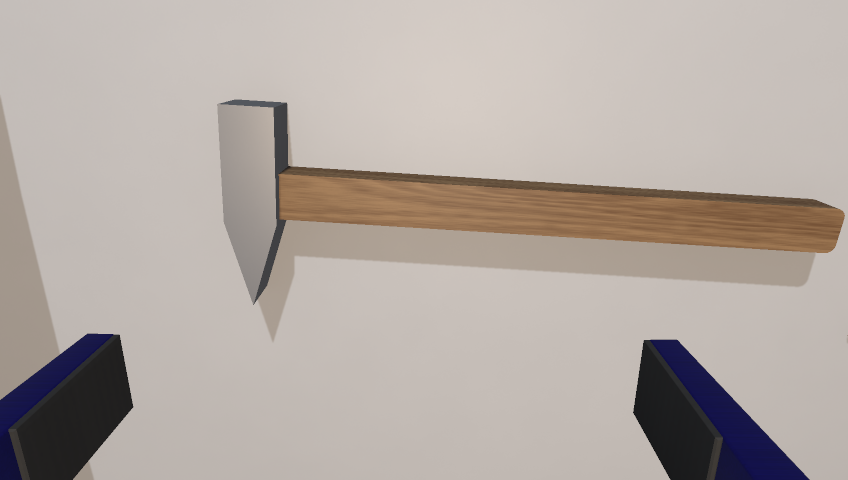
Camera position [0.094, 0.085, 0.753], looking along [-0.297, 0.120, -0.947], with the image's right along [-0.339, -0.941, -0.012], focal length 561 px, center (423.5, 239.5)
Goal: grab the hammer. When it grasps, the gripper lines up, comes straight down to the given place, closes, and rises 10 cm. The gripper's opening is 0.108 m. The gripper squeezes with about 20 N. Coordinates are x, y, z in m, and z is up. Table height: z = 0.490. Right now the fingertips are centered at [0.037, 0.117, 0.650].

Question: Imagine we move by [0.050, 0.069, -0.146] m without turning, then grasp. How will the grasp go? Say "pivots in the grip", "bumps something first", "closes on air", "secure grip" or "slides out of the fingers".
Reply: secure grip

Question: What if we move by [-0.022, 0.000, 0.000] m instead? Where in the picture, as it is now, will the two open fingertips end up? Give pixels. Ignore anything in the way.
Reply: [175, 450] and [659, 456]

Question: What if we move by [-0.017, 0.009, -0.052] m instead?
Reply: [213, 333] and [561, 337]
